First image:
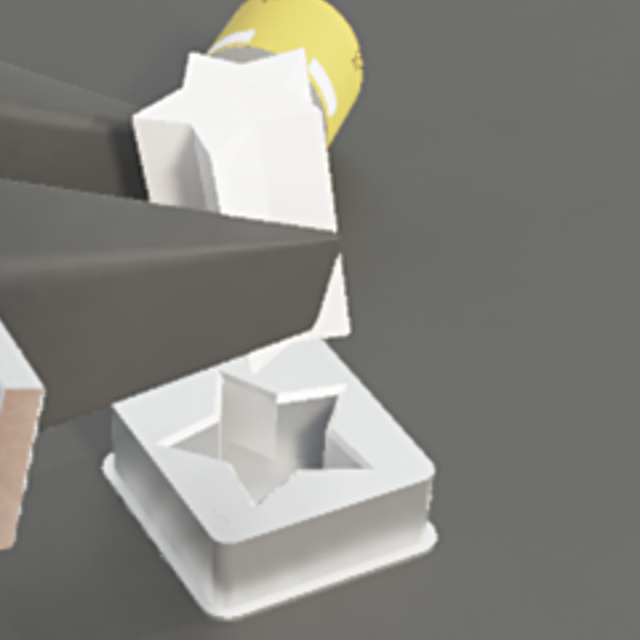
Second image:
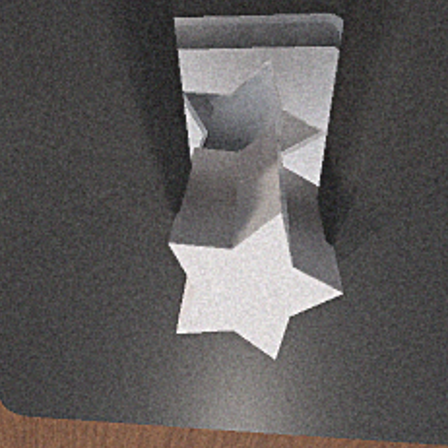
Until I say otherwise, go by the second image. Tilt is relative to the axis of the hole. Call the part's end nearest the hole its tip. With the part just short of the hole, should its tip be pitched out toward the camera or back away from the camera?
Out toward the camera
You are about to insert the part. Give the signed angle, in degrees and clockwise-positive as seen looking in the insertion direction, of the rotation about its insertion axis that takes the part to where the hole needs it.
-2.8°
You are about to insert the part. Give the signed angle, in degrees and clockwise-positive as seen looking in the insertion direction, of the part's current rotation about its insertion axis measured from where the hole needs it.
+2.8°
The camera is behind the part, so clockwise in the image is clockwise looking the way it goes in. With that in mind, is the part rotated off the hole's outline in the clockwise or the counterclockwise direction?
It's rotated off in the clockwise direction.
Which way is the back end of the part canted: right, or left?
It's canted right.
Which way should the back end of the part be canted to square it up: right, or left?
It should be canted left.
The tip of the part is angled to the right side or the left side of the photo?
It is angled to the left side.
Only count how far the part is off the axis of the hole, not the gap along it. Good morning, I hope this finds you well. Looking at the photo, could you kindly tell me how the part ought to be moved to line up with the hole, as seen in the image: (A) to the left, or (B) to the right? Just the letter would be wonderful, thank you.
A
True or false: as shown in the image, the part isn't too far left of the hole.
True
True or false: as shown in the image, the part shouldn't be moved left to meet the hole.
False
